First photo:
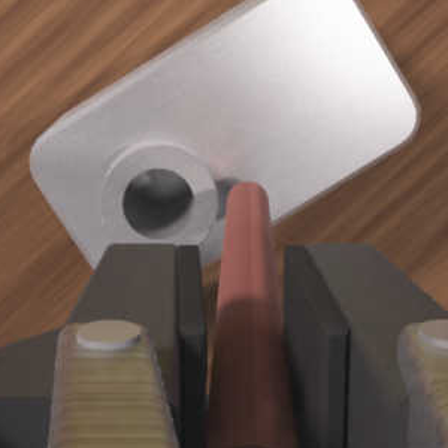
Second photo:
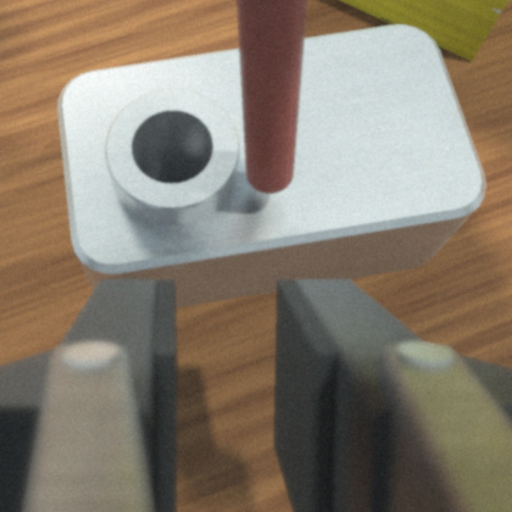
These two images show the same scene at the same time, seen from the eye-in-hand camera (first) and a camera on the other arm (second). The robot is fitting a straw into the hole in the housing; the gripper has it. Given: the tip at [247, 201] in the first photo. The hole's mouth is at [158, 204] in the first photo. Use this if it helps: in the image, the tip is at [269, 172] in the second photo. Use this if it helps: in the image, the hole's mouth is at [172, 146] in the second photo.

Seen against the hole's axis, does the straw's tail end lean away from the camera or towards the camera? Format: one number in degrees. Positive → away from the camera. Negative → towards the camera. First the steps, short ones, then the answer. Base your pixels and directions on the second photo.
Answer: If it were straight, the straw would be seen about 25° from end-on
It's seen about 26° from end-on
Its tail end leans 26 - 25 = 1° away from the camera, so its tip points towards the camera
=> 1
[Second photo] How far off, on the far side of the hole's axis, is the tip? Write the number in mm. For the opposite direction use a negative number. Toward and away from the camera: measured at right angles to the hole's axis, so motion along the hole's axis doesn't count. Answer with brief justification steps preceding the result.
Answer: The second photo: tip at [269, 172], hole at [172, 146]
The first photo: tip at [247, 201], hole at [158, 204]
Let g be the gap along the axis, d the offset away from the second photo's camera, and s the offset to the right in the second photo
s ≈ 17.4 mm
In the second photo it looks -5.9 mm out along the axis: 0.44 g + 0.89 d - 0.13 s = -5.9
In the first photo it looks -1.9 mm out along the axis: 0.21 g - 0.9 d - 0.39 s = -1.9
Solving: g = 1.8 mm, d = -5.0 mm
=> -5.0
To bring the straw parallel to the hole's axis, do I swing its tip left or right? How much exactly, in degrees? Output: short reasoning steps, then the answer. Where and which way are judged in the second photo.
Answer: Tip at [269, 172]
30 mm back along its center line: [270, 76]
If it were straight, that would be at [287, 81]
The difference has a component of 16.8 px left
At about 7.34 px/mm, that's 16.8 / 7.34 = 2.3 mm
Its tail end leans asin(2.3 / 30) = 4° that way, so its tip points right
=> left, 4°
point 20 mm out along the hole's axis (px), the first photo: [156, 227]
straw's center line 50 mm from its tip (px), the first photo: [248, 273]
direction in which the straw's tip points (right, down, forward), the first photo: [0.07, -0.12, 0.99]
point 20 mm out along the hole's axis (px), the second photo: [167, 89]
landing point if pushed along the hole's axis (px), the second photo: [268, 176]
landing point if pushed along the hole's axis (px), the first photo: [247, 199]
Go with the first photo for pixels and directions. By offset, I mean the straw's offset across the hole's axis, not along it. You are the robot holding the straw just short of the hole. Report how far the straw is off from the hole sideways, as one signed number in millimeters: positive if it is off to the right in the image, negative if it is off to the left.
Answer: +18.1 mm
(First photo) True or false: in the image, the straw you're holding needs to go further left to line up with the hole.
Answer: True
